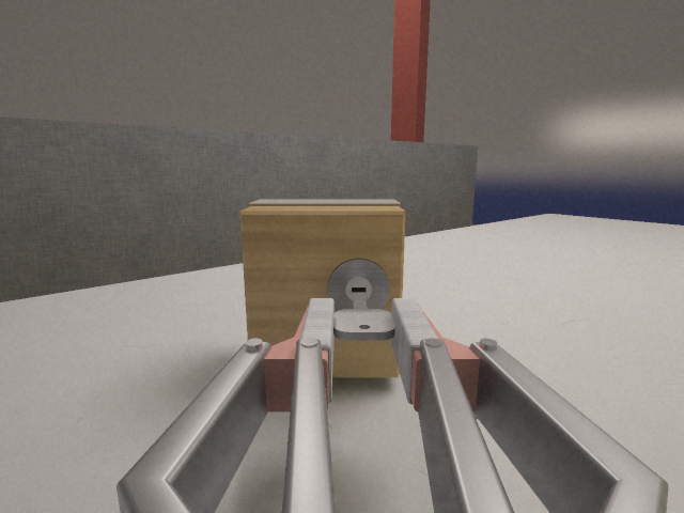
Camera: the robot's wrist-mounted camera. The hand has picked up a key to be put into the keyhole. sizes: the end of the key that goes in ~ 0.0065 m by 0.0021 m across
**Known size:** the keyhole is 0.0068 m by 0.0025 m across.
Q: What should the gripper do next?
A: It's lined up and straight, so push it straight in.
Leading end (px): (359, 295)
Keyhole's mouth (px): (358, 289)
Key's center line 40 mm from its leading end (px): (364, 332)
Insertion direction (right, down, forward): [0.00, -0.23, 0.97]
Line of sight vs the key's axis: 19°
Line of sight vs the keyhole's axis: 18°
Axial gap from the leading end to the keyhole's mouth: 8.2 mm
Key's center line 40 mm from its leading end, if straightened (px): (364, 332)
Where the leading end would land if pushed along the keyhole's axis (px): (358, 289)
